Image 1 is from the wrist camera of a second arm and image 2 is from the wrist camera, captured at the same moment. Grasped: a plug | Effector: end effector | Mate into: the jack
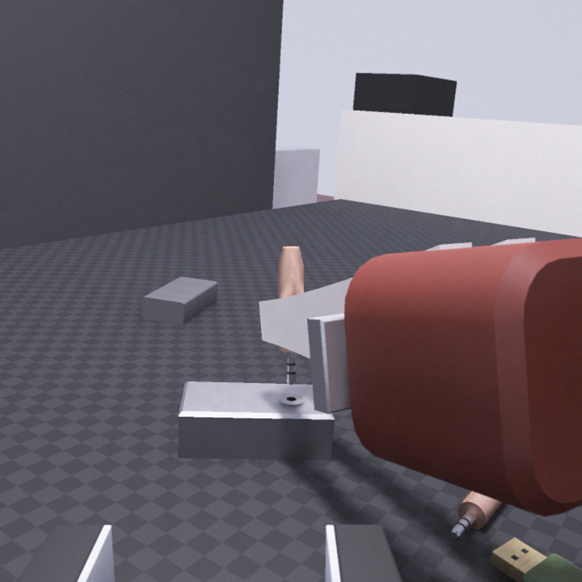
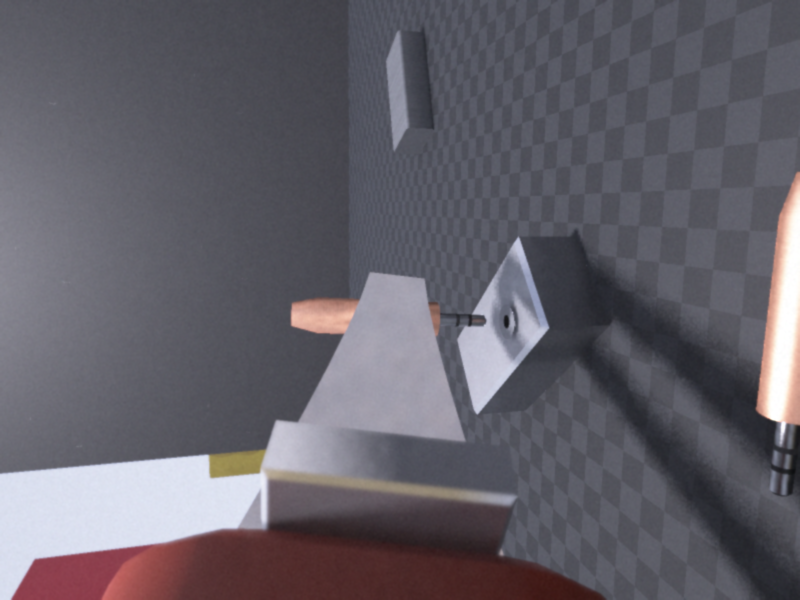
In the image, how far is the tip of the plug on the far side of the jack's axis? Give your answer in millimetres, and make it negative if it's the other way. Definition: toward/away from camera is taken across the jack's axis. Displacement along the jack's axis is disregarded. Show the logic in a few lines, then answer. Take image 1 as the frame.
Image 1: leading end at [291, 383], jack at [291, 399]
Image 2: leading end at [485, 321], jack at [506, 321]
Let g be the gap along the axis, d the offset away from image 1's camera, and s the offset to the right in image 1
s ≈ -0.4 mm
In image 1 it looks 5.9 mm out along the axis: 0.9 g + 0.44 d = 5.9
In image 2 it looks -0.4 mm across the axis (down is positive): -0.92 d - 0.39 s = -0.4
Solving: g = 6.3 mm, d = 0.6 mm
Answer: 0.6
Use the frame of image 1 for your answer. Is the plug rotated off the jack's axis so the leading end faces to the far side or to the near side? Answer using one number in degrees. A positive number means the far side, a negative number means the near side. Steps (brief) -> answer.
Leading end at [291, 383]
50 mm back along its center line: [291, 256]
If it were straight, that would be at [299, 259]
The difference has a component of 3.4 px to the far side
At about 0.62 px/mm, that's 3.4 / 0.62 = 5.5 mm
Its tail end leans asin(5.5 / 50) = 6° that way, so its leading end points to the near side
Answer: -6
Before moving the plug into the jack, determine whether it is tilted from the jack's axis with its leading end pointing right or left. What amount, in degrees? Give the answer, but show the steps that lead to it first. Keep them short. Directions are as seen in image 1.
Leading end at [291, 383]
50 mm back along its center line: [291, 256]
If it were straight, that would be at [299, 259]
The difference has a component of 8.9 px left
At about 2.67 px/mm, that's 8.9 / 2.67 = 3.3 mm
Its tail end leans asin(3.3 / 50) = 4° that way, so its leading end points right
Answer: Right, 4°
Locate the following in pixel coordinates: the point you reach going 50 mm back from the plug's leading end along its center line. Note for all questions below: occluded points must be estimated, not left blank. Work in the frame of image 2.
[305, 314]
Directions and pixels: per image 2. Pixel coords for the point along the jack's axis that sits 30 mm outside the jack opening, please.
[404, 326]
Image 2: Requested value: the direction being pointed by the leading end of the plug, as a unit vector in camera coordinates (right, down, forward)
[0.99, 0.04, 0.15]
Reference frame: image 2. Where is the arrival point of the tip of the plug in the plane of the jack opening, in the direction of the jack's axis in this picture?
[505, 320]
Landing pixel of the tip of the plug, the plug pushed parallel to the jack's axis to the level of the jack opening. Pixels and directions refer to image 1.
[290, 398]
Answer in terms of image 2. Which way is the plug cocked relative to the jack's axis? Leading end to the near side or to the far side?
Near side
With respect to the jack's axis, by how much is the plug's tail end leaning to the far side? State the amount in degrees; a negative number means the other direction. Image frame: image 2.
6
